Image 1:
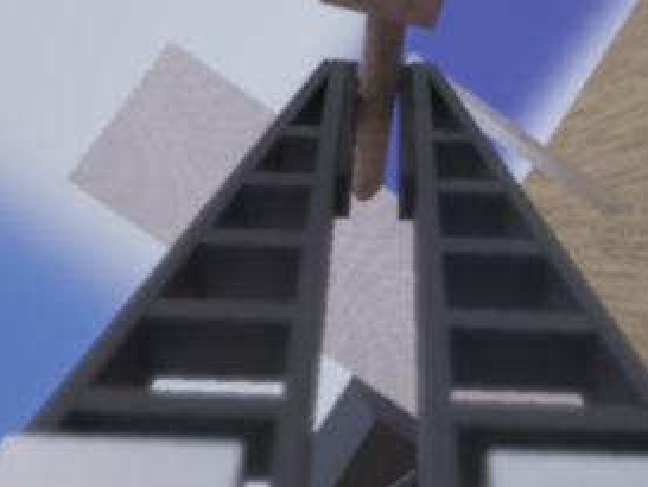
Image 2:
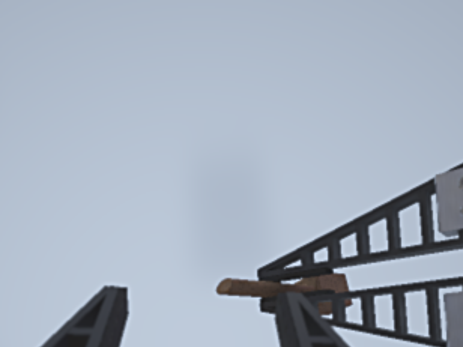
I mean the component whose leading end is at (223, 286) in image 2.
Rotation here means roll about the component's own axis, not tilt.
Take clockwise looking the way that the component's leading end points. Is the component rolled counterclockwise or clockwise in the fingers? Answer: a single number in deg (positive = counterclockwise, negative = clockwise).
-13.7
